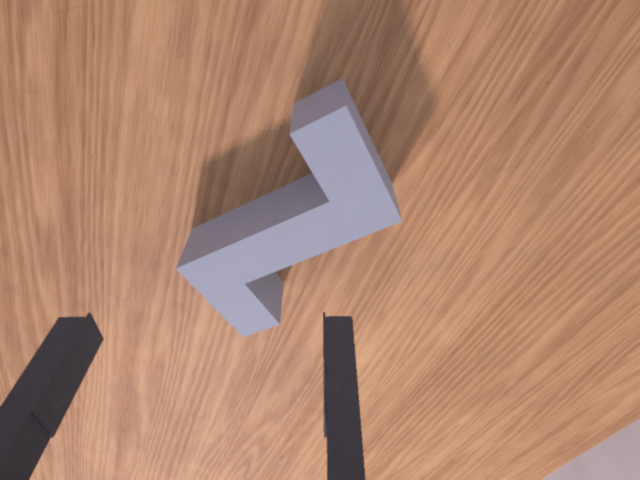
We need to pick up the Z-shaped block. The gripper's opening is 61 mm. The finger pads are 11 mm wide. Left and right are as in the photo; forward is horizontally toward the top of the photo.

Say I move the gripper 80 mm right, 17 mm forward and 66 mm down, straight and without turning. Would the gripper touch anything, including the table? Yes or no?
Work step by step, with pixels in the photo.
Path of the gripper's tip: (210, 325) to (456, 157)
Height above the table: 71 mm to 6 mm
After 73 mm, a finger hits the Z-shaped block at (307, 211).
Answer: Yes

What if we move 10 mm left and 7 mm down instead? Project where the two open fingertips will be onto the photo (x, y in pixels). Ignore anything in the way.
(71, 307) and (286, 307)

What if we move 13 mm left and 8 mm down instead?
(64, 302) and (277, 302)

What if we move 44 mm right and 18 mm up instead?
(250, 386) and (510, 386)

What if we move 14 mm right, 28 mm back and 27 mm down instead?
(192, 318) and (360, 317)

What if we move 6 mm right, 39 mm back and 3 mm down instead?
(157, 395) and (340, 395)

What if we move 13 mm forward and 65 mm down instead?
(159, 168) and (322, 168)

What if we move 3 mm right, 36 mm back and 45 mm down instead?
(179, 299) and (329, 298)
